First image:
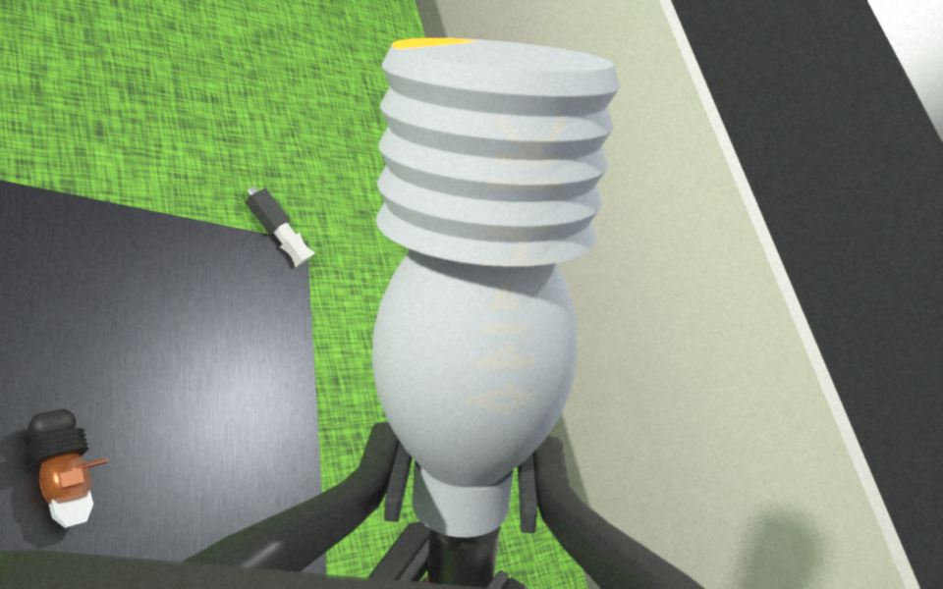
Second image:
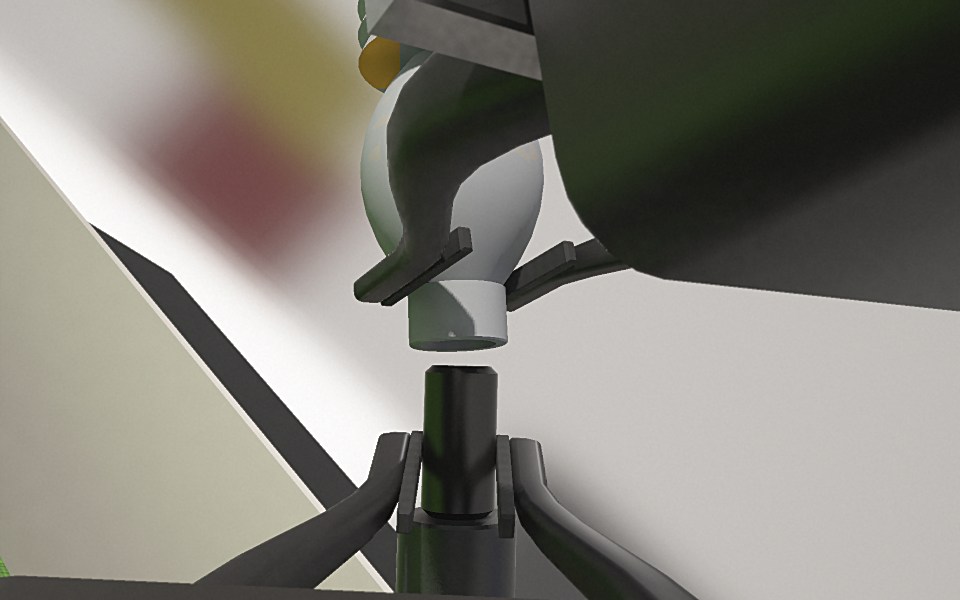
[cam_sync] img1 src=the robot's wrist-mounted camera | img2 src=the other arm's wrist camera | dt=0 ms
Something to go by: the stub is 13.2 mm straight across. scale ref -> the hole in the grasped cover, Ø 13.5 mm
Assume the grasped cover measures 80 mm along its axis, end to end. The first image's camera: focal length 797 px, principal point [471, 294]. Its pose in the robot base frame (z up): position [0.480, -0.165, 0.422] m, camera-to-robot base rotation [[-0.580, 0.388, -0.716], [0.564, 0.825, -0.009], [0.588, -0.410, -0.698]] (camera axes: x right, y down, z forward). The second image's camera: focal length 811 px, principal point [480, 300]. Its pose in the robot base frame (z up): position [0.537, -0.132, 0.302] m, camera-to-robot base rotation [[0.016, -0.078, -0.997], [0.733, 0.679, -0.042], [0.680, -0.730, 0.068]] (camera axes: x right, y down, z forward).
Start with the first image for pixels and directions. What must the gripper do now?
Tilt the grasped cover's tail end 8° nearer to the camera, pivoting on its leading end. Shift the grasped cover 1.3 mm to the right and 0.8 mm further from the camera. Then slide it straight on.

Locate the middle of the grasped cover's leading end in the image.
[460, 505]

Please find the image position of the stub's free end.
[466, 516]

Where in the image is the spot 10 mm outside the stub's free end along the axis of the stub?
[469, 477]

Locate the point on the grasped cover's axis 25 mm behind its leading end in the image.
[471, 386]

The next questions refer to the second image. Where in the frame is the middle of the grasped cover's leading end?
[458, 345]

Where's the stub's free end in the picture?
[461, 365]

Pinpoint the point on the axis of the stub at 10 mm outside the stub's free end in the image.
[463, 310]

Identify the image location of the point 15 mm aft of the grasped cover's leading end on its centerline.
[455, 264]

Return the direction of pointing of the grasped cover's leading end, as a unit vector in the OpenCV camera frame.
[0.04, 0.98, -0.19]

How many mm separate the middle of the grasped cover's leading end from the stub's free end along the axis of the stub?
3.6 mm

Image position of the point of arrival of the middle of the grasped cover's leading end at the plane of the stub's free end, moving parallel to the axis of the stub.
[458, 365]

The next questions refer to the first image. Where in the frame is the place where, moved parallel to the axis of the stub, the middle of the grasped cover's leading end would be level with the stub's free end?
[459, 519]
